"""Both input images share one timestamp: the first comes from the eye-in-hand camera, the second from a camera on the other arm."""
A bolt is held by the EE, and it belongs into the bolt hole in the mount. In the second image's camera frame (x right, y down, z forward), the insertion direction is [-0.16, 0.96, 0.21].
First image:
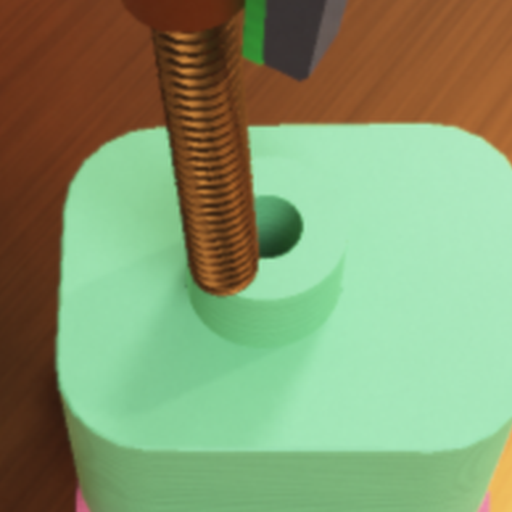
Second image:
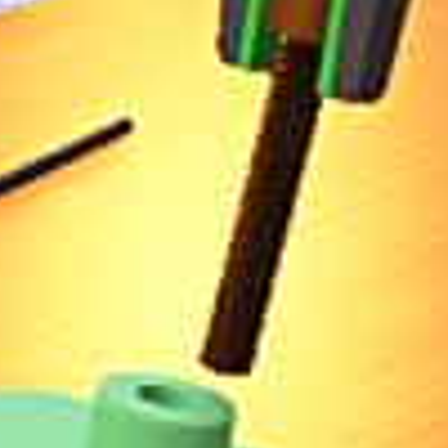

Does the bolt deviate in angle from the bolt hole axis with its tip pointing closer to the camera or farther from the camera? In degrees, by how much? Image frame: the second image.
farther, 3°
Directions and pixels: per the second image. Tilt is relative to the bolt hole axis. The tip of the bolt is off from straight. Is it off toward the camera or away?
away
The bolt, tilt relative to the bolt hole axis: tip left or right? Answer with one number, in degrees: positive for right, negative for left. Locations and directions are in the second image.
-3
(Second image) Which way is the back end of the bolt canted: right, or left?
It's canted right.
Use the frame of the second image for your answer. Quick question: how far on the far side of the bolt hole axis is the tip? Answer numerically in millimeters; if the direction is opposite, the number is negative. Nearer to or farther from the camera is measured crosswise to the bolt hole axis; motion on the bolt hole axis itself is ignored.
5.7
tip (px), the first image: (224, 267)
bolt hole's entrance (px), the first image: (266, 227)
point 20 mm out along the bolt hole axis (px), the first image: (271, 123)
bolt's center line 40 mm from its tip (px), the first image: (194, 24)
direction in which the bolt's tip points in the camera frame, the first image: [0.16, 0.34, 0.93]
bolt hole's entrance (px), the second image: (167, 397)
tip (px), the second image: (224, 367)
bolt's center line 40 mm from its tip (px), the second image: (299, 80)
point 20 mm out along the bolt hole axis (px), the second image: (195, 250)
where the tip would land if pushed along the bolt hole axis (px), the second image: (219, 393)
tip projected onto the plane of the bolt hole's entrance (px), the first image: (224, 284)
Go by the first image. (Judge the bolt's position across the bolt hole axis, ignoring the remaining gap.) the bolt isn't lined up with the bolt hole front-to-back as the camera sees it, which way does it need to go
back, away from the camera
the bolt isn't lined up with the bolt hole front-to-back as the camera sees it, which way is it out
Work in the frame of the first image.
forward, toward the camera
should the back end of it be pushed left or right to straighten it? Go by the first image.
right
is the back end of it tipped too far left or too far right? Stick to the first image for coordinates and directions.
left
